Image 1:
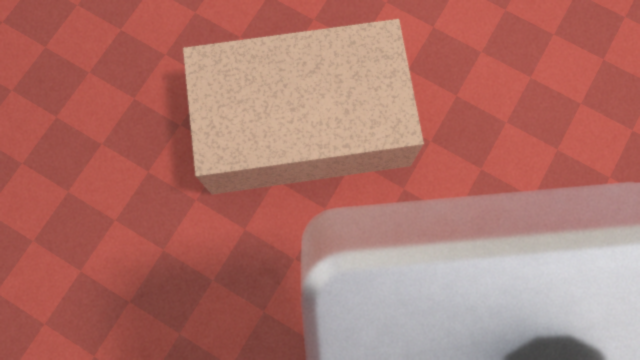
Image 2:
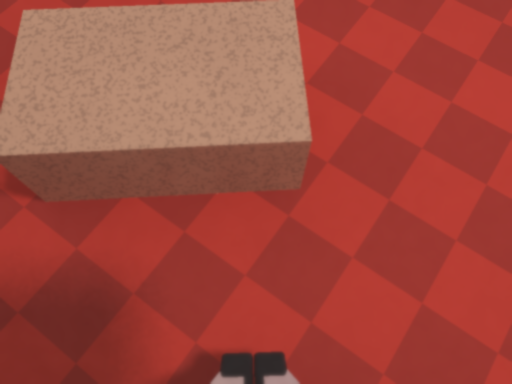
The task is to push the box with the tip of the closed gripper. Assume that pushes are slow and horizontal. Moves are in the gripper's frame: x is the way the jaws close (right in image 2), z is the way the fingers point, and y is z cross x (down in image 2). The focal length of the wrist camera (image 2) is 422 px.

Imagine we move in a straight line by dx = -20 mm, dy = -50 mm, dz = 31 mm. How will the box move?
It slides along with almost no turn.

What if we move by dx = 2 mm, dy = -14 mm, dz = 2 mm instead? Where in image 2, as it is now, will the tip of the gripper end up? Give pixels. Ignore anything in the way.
(260, 306)

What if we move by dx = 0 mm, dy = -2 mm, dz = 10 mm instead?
(252, 341)
